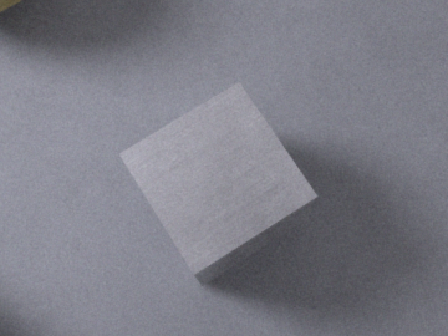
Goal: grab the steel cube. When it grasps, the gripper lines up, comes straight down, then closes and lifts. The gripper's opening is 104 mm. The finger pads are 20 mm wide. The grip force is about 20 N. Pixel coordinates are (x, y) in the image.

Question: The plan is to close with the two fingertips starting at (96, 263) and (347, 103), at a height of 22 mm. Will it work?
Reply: Yes
